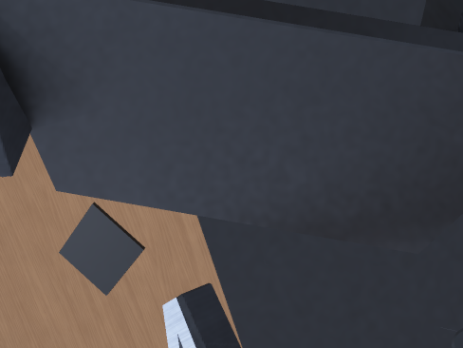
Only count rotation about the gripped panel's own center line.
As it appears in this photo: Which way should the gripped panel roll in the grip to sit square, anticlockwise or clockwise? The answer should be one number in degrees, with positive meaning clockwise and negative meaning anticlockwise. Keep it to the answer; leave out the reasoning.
-10.4
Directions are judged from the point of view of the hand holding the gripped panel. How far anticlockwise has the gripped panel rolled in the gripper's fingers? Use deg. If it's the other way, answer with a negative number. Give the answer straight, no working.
-10.4
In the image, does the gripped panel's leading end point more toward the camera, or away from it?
Away
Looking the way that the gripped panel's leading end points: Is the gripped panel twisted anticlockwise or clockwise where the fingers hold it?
Clockwise
